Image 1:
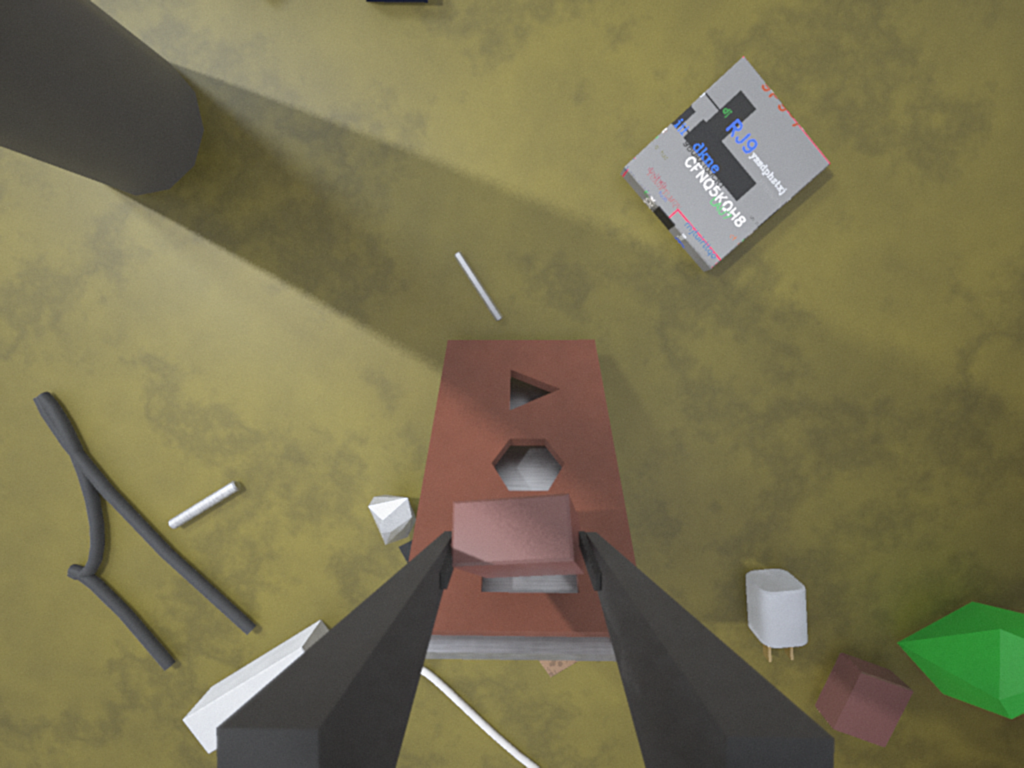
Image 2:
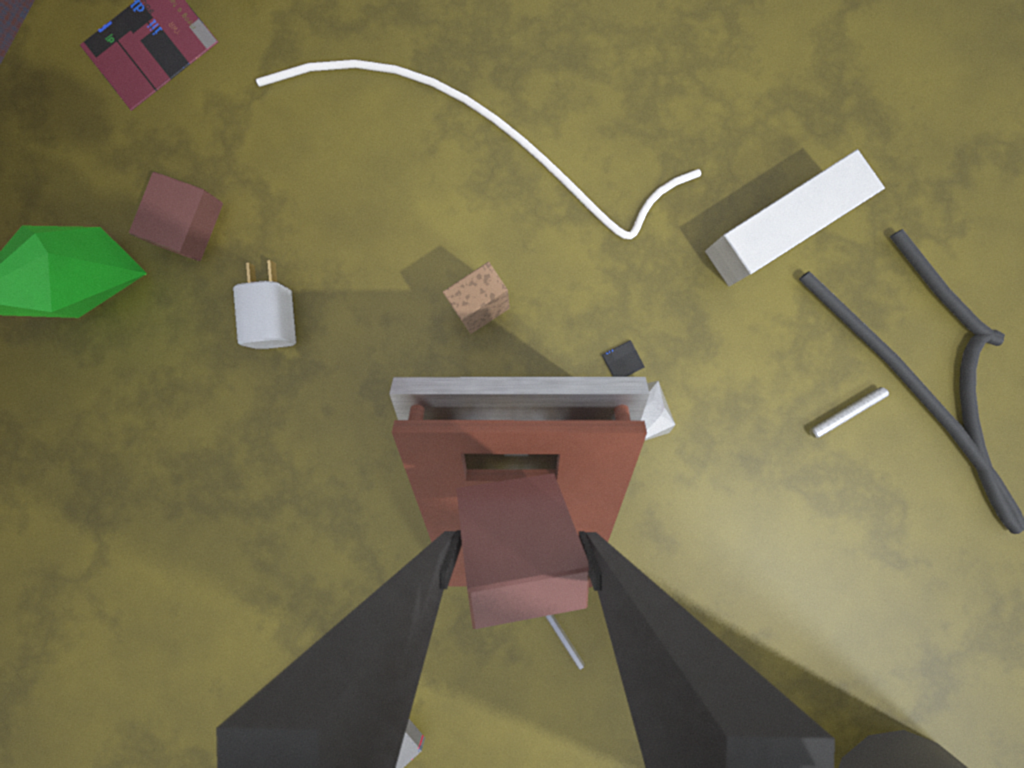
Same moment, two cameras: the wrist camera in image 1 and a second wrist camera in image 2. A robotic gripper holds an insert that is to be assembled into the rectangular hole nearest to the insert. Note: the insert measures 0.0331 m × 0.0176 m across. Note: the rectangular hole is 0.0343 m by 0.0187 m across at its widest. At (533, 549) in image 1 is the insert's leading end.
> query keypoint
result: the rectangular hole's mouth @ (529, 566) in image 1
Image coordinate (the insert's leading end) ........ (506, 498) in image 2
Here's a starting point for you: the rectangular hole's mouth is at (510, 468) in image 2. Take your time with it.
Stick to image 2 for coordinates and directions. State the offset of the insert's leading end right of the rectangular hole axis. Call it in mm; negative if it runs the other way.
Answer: -1.3

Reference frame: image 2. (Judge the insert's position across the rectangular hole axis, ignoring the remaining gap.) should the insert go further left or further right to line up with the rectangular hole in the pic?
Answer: further right

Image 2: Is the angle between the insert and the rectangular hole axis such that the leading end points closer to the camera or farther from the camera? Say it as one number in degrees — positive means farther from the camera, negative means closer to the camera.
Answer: +19

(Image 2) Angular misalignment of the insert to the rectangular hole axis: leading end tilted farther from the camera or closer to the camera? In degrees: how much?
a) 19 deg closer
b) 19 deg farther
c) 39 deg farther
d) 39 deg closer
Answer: b

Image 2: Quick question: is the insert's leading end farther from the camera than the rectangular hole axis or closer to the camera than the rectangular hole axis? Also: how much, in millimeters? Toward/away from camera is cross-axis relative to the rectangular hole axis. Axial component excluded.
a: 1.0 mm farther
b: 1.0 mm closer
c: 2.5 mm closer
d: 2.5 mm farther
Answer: a

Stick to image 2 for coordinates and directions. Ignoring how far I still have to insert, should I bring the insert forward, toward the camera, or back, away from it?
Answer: I should bring it forward.

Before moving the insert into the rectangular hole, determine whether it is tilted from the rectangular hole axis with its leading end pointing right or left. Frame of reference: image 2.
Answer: Left
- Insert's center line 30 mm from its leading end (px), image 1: (516, 535)
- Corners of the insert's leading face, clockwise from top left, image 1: (489, 528), (577, 522), (581, 571), (489, 575)
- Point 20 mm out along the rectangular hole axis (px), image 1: (530, 539)
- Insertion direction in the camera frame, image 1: [0.02, 0.71, 0.70]
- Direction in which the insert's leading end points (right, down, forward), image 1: [0.21, 0.44, 0.88]
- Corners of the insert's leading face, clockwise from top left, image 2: (458, 487), (551, 473), (550, 507), (463, 521)
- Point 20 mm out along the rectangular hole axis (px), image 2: (510, 520)
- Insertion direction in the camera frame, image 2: [0.01, -0.76, 0.65]
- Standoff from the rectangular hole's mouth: 11.4 mm
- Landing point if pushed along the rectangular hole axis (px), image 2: (507, 469)
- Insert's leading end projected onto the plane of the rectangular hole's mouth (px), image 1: (533, 563)

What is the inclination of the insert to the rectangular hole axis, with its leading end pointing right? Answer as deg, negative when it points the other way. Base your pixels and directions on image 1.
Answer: +10

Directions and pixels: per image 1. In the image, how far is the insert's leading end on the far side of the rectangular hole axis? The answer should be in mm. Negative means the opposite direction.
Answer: +1.0
